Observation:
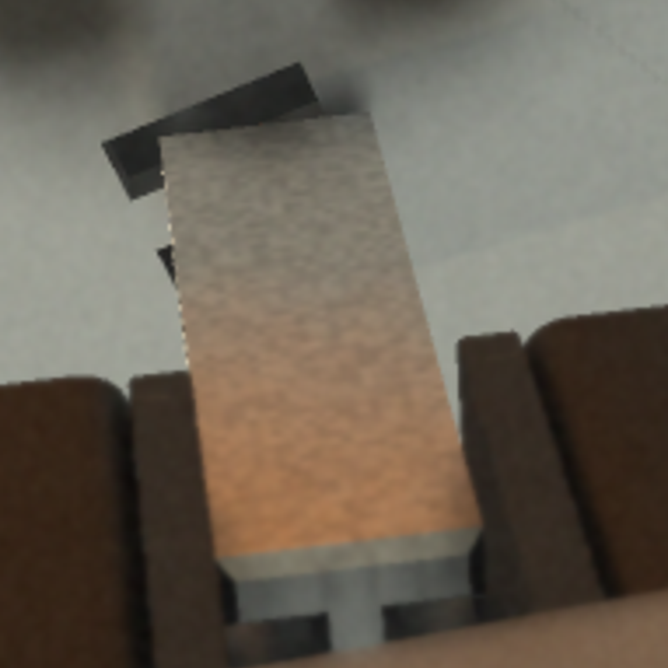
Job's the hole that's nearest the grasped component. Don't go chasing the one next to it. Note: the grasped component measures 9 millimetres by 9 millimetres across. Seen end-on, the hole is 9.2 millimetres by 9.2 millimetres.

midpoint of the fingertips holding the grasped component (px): (336, 524)
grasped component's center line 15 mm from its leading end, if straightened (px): (310, 408)
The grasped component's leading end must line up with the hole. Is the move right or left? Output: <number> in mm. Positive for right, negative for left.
-1.1
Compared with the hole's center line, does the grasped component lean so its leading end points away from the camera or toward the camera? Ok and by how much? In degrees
0.0°
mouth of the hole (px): (241, 186)
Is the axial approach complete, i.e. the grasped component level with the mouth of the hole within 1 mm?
yes
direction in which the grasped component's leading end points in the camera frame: [-0.06, -0.53, 0.85]
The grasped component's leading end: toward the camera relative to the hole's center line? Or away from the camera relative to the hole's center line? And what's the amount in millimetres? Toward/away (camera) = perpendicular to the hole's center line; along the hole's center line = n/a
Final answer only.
away, 1.2 mm
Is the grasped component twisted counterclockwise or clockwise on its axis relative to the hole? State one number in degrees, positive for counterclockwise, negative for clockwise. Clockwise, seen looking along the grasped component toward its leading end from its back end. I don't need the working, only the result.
-17.6
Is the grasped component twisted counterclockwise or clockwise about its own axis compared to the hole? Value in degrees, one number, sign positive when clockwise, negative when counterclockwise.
17.6
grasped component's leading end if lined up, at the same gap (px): (241, 188)
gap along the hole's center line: 0.1 mm
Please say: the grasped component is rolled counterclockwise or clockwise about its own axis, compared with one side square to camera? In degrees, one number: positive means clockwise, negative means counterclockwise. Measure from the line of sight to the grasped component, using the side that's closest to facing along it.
4.9
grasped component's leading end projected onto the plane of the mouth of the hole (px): (271, 205)
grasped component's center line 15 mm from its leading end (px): (310, 408)
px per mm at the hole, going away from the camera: 19.8
